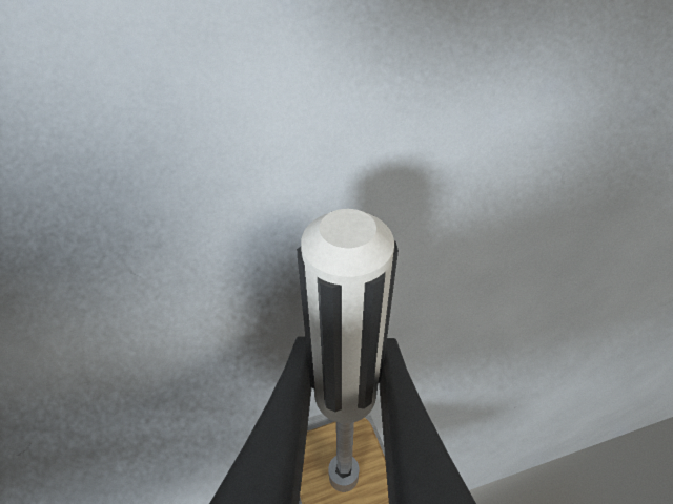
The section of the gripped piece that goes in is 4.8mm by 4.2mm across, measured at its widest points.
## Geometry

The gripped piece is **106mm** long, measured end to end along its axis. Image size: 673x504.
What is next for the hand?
Twist the gripped piece 21° counterclockwise, as seen from its tail end. Shift the gripped piece 1 mm closer to the camera. Then slide it straight in.
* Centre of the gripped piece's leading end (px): (344, 467)
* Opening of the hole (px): (343, 469)
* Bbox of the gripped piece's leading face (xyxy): [337, 460, 351, 474]
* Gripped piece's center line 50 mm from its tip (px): (345, 394)
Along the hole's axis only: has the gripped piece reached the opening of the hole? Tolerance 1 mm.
Yes
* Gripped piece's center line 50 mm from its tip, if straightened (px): (345, 394)
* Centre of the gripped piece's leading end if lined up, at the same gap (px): (343, 469)
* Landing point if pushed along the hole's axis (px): (344, 467)
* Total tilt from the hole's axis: 0°
